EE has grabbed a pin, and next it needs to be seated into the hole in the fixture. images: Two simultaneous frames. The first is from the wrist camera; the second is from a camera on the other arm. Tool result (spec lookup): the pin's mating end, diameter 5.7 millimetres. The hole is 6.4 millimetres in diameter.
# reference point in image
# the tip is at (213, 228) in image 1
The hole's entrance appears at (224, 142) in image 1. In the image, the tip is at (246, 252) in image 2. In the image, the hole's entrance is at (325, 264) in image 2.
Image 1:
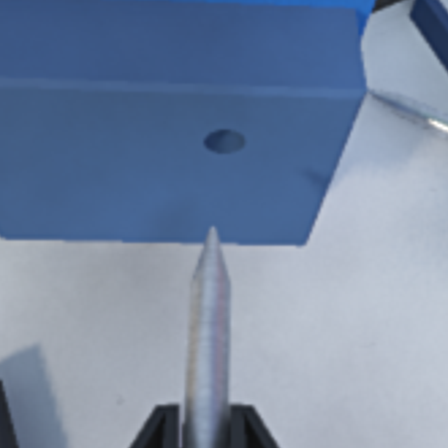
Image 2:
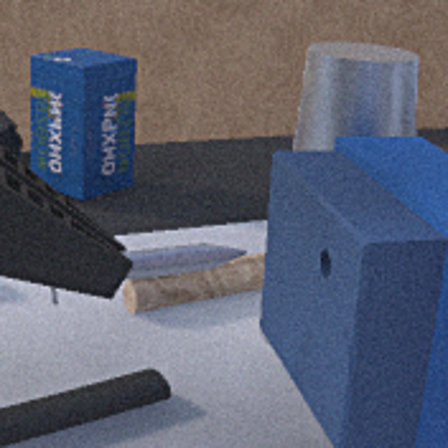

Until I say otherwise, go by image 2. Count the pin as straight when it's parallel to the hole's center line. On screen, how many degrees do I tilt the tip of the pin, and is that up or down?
4°, down

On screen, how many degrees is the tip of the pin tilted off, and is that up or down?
4°, up

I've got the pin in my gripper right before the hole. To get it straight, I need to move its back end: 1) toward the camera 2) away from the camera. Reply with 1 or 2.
1

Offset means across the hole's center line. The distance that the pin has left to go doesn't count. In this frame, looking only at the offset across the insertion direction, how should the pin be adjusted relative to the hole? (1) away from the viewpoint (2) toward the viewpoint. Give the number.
2
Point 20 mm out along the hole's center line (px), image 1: (226, 259)
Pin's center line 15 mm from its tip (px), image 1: (209, 335)
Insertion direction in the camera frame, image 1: [0.00, -0.86, 0.52]
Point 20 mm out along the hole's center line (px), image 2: (232, 268)
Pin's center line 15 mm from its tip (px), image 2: (173, 260)
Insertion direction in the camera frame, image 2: [0.97, -0.02, 0.25]
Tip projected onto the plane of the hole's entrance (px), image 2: (323, 248)
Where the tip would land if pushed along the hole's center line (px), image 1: (212, 131)

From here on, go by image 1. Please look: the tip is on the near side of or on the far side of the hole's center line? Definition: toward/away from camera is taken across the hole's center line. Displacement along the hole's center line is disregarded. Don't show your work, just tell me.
Near side

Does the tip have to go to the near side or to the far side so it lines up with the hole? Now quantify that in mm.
Far side, 2.8 mm

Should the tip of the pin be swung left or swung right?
It should be swung left.
